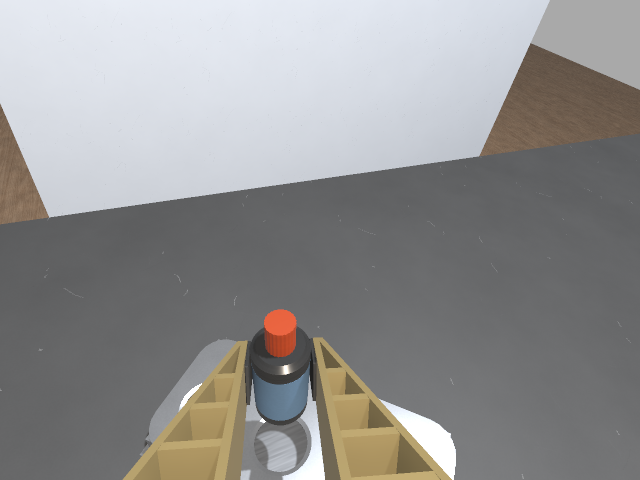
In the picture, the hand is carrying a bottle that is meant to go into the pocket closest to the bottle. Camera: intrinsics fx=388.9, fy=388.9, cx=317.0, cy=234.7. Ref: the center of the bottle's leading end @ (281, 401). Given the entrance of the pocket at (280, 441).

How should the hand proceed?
It's lined up and straight, so slide it straight in.
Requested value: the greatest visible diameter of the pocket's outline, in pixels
56 px
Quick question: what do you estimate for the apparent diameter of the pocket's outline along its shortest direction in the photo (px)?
52 px
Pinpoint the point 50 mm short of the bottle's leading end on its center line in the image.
(280, 326)
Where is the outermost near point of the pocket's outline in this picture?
(281, 471)
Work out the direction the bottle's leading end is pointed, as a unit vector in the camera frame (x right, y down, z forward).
[-0.05, 0.77, 0.64]
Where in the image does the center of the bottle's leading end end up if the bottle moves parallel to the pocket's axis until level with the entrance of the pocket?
(282, 440)
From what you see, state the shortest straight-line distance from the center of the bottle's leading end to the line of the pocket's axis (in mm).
0.8 mm
